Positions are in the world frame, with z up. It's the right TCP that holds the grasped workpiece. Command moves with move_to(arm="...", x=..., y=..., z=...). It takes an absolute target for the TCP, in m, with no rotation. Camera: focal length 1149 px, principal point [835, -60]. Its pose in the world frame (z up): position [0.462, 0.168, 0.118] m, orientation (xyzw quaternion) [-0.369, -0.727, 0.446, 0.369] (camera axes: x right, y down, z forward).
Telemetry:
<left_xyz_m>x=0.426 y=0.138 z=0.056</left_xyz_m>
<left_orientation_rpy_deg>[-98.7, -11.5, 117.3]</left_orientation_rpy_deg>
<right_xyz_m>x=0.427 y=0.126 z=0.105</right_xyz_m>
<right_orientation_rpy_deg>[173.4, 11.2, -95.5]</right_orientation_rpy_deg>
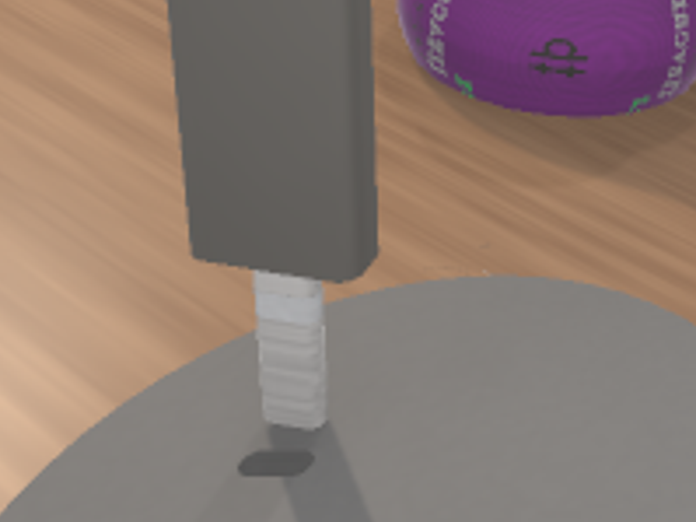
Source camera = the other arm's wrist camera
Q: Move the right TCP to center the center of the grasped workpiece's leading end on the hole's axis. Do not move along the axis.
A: move_to(arm="right", x=0.430, y=0.128, z=0.105)
